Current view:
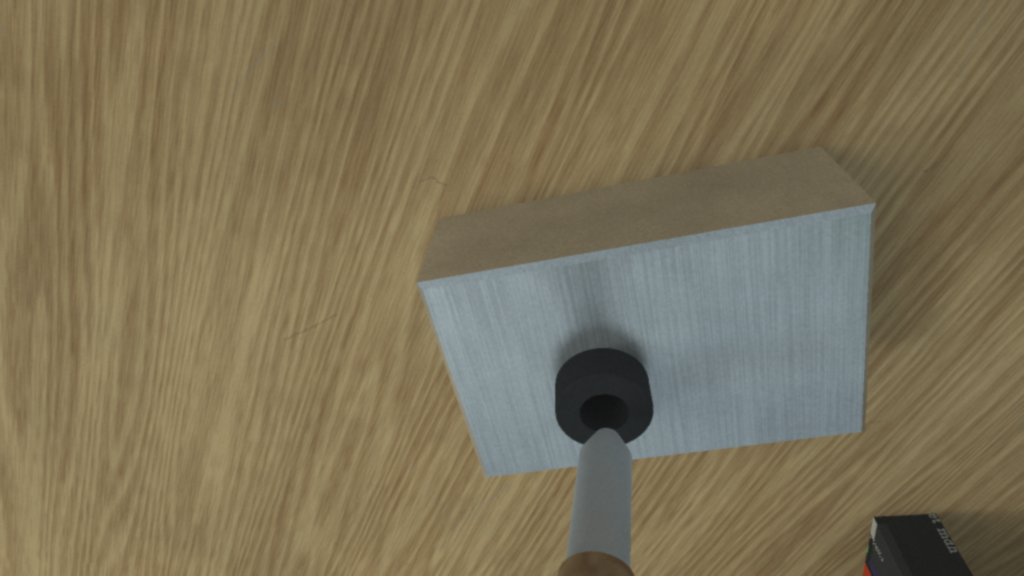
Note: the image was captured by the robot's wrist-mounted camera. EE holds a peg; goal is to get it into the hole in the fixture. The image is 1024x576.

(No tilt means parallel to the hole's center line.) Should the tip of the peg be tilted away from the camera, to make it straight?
No
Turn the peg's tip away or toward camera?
toward
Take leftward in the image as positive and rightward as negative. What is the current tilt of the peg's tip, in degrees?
-6°
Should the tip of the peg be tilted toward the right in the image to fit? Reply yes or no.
no
